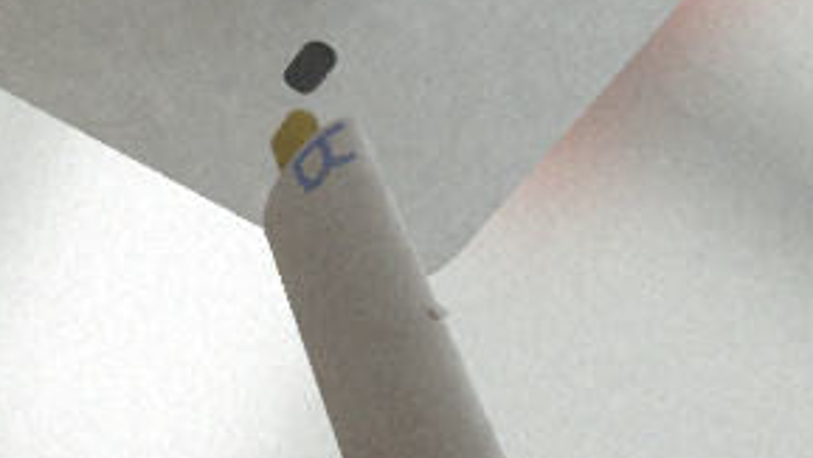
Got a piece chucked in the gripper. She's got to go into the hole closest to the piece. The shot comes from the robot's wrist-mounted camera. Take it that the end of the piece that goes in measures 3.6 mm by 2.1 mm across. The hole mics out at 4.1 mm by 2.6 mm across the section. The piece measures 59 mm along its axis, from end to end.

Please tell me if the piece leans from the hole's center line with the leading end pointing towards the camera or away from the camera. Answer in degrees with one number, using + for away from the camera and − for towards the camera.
-8
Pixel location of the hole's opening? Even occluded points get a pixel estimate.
x=309, y=67
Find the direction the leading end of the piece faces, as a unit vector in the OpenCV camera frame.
[-0.18, -0.63, 0.76]
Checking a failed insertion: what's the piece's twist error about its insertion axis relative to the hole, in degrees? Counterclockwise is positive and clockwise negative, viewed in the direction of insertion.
5°
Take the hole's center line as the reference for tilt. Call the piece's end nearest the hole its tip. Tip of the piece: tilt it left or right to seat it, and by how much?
Right by 10°
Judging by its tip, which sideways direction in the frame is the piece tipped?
Left
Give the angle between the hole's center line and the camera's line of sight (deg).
29°
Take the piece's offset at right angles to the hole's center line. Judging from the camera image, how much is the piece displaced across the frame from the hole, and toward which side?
2 mm toward the left
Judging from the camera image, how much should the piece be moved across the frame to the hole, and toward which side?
2 mm toward the right
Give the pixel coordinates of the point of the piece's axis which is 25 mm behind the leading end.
x=398, y=403
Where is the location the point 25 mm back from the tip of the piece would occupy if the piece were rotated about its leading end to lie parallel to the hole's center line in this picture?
x=317, y=369
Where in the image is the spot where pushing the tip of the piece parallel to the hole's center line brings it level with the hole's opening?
x=285, y=70
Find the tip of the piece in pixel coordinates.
x=292, y=131
